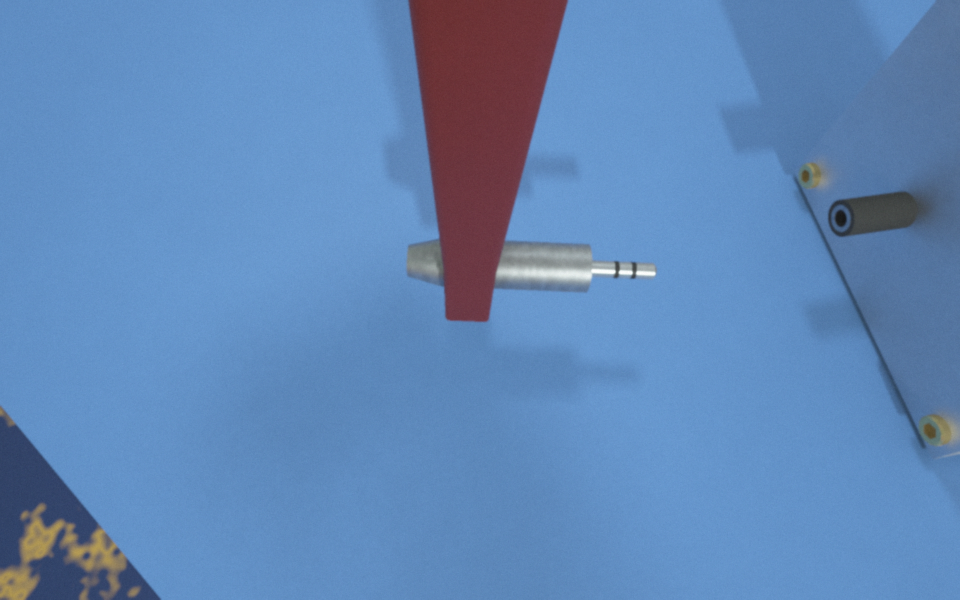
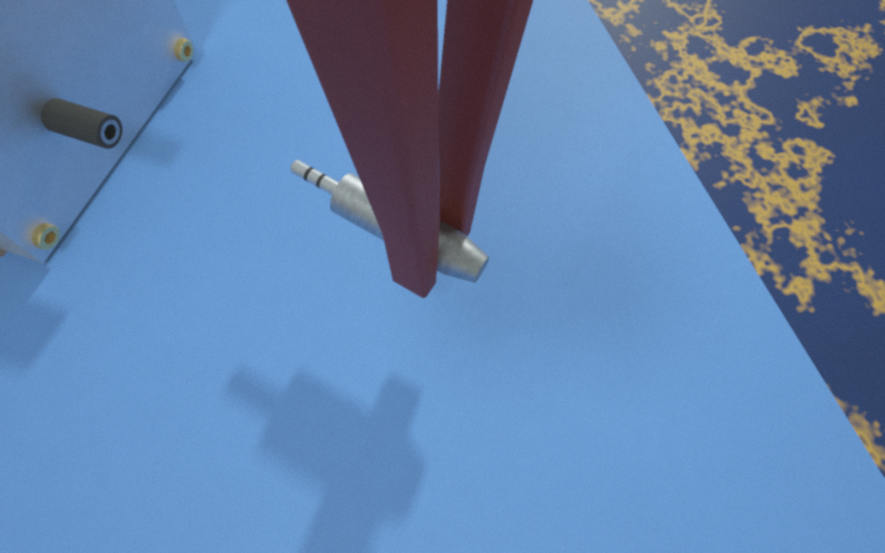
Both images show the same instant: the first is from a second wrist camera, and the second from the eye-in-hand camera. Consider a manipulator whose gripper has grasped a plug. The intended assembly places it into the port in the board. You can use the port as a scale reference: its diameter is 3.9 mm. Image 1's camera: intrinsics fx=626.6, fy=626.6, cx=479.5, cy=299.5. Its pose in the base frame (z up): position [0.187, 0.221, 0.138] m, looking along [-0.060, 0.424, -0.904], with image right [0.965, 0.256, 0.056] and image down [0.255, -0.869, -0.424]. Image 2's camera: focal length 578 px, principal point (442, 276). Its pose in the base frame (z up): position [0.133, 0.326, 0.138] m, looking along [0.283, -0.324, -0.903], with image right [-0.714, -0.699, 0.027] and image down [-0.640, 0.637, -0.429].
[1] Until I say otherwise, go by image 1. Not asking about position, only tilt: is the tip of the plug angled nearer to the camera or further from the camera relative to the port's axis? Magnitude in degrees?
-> nearer, 6°
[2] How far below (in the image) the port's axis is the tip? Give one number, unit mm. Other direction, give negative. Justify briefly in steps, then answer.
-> Tip at (655, 271), port at (840, 218)
Gap along the axis ≈ 44.8 mm
Pushed straight in, it lands at (852, 242)
Its miss has a component of 25.4 px toward the bottom of the picture
Scale that way ≈ 4.62 px/mm
Offset = 25.4 / 4.62 = 5.5 mm
Final answer: 5.5
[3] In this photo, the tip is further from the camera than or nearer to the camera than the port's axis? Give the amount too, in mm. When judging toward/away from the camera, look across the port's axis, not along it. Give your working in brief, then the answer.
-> Image 1: tip at (655, 271), port at (840, 218)
Image 2: tip at (293, 165), port at (110, 132)
Let g be the gap along the axis, d the offset away from image 1's camera, and s the offset downward in image 1
s ≈ 5.5 mm
In image 1 it looks 33.8 mm out along the axis: 0.79 g + 0.61 d - 0.01 s = 33.8
In image 2 it looks -5.3 mm across the axis (down is positive): 0.81 d - 0.58 s = -5.3
Solving: g = 44.9 mm, d = -2.6 mm
Final answer: nearer, 2.6 mm
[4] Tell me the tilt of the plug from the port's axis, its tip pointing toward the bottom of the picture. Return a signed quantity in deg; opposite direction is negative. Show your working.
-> Tip at (655, 271)
50 mm back along its center line: (411, 260)
If it were straight, that would be at (413, 306)
The difference has a component of 46.1 px toward the top of the picture
At about 5.02 px/mm, that's 46.1 / 5.02 = 9.2 mm
Its back end leans asin(9.2 / 50) = 11° that way, so its tip points toward the bottom of the picture
Final answer: 11
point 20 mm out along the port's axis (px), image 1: (756, 230)
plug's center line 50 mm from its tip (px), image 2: (479, 268)
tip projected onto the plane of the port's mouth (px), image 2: (124, 113)
